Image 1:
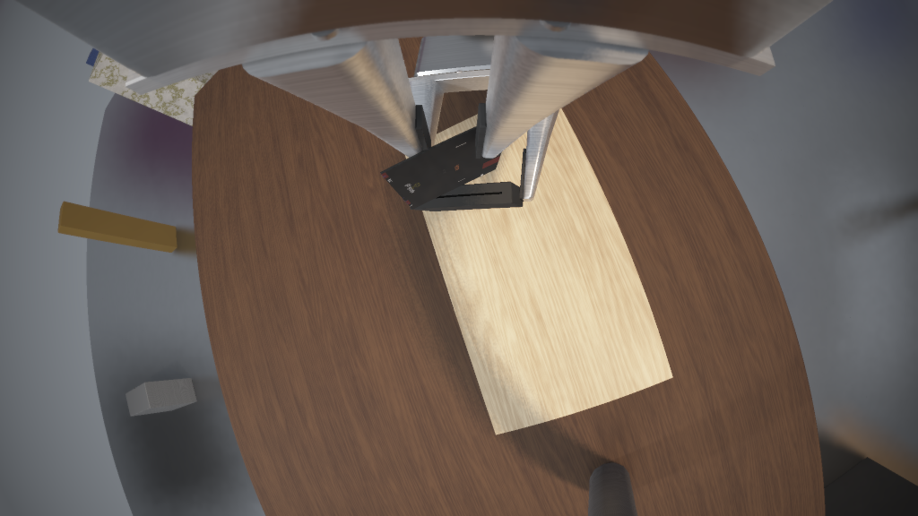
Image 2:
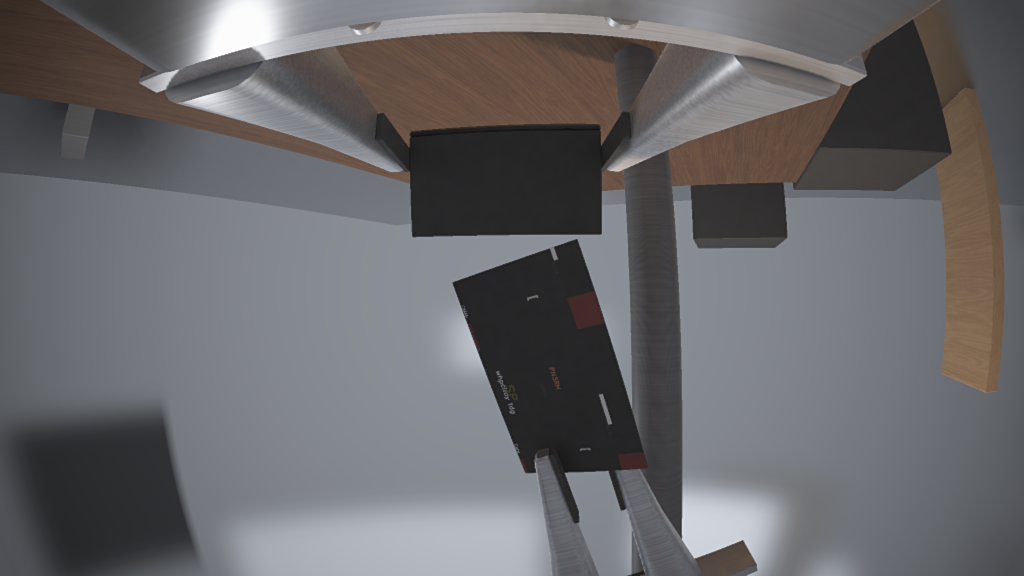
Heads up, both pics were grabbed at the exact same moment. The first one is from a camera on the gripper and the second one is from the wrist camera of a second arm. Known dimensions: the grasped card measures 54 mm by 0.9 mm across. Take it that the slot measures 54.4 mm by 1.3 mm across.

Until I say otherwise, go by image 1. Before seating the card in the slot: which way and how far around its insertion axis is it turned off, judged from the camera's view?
counterclockwise 25°
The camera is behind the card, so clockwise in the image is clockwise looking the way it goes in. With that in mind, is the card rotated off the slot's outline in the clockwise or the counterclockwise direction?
It's rotated off in the counterclockwise direction.
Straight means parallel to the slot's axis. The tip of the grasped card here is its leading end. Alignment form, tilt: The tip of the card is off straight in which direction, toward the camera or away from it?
The tip is off straight by 17° away from the camera.
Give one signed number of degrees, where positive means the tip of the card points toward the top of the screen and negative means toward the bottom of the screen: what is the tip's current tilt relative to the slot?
-11
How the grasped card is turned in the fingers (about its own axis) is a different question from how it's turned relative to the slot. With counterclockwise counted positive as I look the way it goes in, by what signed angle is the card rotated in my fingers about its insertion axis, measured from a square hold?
25°
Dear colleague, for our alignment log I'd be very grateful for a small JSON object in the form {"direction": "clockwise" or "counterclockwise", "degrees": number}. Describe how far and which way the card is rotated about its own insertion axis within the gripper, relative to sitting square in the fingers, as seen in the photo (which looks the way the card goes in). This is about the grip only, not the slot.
{"direction": "counterclockwise", "degrees": 25}
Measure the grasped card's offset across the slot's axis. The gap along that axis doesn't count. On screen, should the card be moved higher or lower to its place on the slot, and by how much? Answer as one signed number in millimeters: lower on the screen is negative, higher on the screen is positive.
-3.6 mm
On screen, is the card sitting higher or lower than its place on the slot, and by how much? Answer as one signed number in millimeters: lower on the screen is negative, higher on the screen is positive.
+3.6 mm
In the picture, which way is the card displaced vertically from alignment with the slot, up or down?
Up
